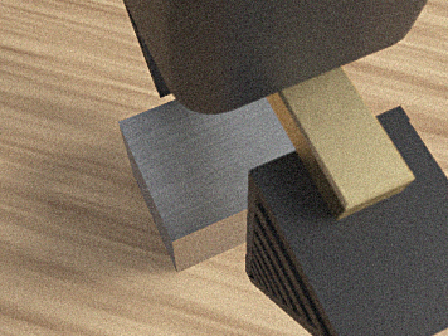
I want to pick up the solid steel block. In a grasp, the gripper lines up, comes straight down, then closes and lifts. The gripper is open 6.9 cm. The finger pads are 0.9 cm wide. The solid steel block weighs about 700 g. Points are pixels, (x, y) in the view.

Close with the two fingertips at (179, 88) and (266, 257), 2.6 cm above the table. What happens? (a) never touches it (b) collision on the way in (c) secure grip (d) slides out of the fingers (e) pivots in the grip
c
